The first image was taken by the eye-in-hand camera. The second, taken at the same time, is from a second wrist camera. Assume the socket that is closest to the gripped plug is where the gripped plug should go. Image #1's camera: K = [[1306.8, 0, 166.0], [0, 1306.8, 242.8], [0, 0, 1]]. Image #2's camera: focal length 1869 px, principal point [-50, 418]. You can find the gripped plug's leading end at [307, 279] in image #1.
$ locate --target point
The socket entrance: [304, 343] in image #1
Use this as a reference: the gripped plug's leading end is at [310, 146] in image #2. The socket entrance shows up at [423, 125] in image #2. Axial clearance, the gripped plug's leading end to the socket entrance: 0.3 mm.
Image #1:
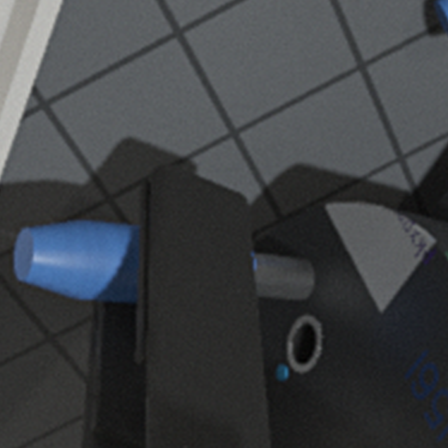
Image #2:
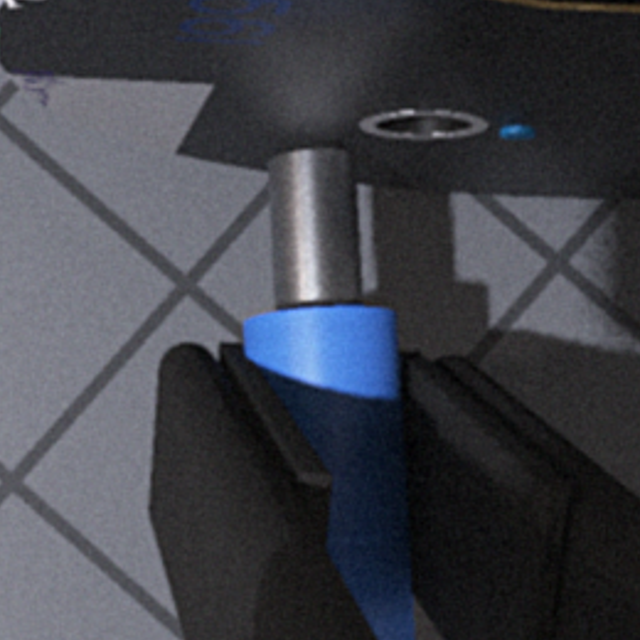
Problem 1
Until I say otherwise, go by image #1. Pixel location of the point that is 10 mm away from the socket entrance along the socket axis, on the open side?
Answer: [240, 332]
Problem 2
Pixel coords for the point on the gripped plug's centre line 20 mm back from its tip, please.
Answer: [173, 267]
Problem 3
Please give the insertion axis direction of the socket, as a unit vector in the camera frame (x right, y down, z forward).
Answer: [0.86, 0.18, 0.47]
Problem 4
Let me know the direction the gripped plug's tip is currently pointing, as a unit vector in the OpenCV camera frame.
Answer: [0.88, 0.09, 0.46]
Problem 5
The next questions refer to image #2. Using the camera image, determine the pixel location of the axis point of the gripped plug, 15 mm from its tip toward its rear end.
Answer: [323, 382]
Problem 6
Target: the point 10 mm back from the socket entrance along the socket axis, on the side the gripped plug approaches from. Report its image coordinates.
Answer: [417, 291]
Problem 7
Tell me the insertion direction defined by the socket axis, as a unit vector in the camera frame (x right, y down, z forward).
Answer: [0.05, -1.00, 0.05]
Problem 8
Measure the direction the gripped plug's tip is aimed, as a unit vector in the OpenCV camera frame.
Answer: [-0.03, -0.99, 0.10]
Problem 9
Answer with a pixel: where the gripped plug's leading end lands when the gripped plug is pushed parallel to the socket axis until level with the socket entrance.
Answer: [311, 141]
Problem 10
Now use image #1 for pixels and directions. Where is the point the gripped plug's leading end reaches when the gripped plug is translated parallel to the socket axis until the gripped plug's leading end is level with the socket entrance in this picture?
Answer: [309, 280]
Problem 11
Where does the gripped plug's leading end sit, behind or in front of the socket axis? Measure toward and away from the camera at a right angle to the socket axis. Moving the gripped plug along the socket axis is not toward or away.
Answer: Behind
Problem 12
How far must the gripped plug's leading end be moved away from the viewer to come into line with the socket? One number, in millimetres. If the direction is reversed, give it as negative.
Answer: -1.5
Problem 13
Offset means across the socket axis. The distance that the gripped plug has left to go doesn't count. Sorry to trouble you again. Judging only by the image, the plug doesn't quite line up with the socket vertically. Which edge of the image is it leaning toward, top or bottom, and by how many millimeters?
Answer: Top, 8.3 mm
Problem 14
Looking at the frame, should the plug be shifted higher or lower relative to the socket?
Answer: Lower
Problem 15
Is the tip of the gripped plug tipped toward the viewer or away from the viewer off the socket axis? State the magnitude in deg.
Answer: Toward, 1°
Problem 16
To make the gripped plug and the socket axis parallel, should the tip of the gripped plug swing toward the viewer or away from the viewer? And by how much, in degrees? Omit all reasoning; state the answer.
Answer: Away, 1°
